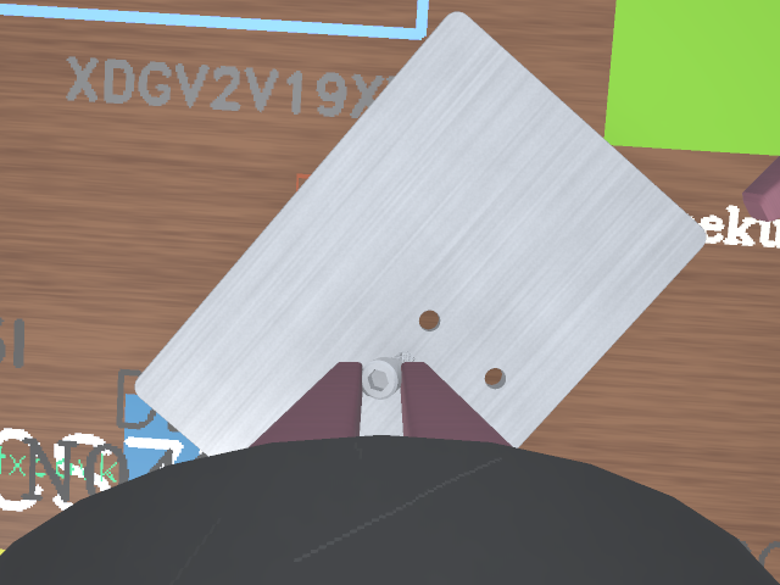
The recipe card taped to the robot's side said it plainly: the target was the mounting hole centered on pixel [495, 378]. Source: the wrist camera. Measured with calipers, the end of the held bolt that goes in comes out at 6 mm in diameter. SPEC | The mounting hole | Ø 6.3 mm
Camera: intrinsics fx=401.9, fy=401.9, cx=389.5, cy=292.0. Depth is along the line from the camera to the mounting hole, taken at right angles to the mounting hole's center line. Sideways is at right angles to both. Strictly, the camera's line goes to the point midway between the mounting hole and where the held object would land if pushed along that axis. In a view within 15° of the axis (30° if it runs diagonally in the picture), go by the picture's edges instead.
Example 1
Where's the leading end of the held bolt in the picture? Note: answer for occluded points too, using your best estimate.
(405, 361)
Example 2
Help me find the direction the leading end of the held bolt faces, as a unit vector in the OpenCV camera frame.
[0.30, -0.02, 0.95]
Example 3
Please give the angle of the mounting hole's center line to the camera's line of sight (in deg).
20
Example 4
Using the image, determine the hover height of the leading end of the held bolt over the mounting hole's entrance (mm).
2.0
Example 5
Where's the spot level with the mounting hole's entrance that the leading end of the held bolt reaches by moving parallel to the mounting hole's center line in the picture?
(405, 359)
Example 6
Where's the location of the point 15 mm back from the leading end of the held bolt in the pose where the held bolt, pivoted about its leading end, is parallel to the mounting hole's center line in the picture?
(407, 374)
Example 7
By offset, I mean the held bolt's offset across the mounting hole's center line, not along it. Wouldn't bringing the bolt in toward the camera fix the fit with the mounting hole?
No
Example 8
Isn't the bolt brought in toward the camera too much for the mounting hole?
Yes
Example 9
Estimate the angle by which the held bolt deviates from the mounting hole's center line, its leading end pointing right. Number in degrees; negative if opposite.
14
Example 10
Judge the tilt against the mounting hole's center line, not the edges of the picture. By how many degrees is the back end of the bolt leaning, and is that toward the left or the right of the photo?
14°, toward the left.
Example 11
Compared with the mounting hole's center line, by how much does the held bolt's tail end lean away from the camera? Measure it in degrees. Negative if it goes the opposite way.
-10
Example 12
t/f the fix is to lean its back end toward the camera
false
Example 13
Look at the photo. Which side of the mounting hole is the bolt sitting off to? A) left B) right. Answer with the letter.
A
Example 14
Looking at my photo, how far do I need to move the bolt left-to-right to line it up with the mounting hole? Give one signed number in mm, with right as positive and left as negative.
+20.2 mm
